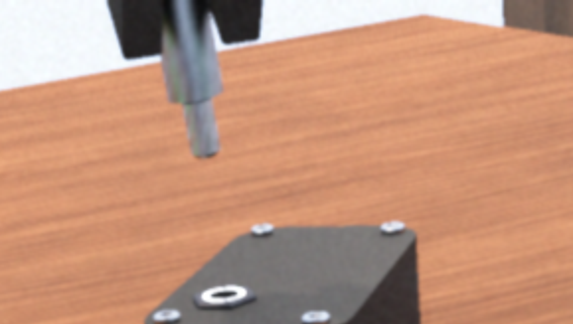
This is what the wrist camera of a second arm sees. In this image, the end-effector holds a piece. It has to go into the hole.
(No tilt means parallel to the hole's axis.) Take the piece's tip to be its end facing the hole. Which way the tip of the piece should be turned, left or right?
It should be turned to the left.
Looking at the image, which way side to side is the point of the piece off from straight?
Right
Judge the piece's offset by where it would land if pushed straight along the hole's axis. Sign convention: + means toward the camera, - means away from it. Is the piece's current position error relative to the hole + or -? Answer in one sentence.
The error is -.
